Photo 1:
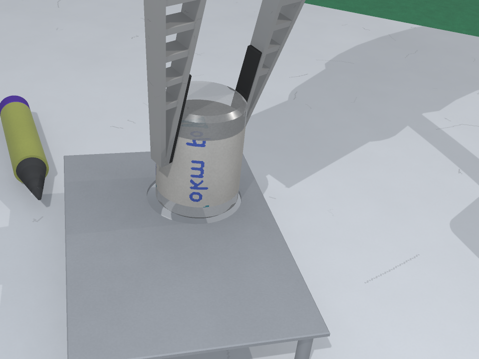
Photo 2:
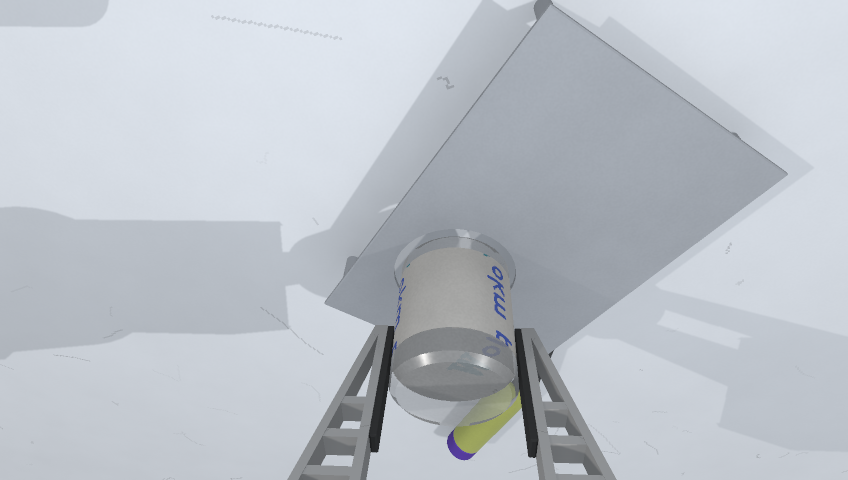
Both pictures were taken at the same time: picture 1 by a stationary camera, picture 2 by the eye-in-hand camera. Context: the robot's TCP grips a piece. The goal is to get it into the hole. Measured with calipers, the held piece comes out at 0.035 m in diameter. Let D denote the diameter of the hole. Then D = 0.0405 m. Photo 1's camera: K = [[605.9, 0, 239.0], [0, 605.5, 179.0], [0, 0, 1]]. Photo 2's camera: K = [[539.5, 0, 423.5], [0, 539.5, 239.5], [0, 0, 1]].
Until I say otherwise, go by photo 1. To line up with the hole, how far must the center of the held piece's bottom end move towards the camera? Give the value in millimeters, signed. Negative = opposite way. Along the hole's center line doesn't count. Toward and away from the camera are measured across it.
-1
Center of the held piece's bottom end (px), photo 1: (196, 196)
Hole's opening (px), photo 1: (194, 195)
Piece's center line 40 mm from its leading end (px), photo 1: (201, 112)
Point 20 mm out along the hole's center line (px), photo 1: (196, 155)
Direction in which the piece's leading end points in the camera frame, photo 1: [-0.09, 0.84, 0.54]
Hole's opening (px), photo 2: (454, 275)
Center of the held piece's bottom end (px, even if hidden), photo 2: (454, 272)
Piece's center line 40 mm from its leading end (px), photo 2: (453, 375)
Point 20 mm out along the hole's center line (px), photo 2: (454, 322)
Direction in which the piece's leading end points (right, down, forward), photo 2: [0.05, -0.67, 0.74]
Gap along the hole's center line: 0 mm
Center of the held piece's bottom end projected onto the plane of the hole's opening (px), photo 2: (454, 271)
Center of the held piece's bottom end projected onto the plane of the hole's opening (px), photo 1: (196, 197)
